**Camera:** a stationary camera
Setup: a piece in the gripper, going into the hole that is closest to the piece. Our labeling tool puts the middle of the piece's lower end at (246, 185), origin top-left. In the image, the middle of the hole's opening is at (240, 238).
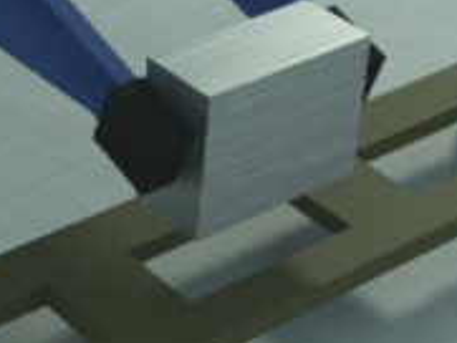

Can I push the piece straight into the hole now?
Yes. It's lined up and straight, so guide it straight in.

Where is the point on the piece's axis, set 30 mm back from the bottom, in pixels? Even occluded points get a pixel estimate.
(259, 58)

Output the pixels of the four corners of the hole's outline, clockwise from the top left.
(125, 251), (285, 181), (352, 226), (191, 301)

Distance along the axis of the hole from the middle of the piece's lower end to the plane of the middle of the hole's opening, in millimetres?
13 mm

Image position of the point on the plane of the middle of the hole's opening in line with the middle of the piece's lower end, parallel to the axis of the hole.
(240, 238)

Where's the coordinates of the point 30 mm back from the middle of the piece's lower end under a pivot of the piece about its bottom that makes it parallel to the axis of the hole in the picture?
(259, 58)
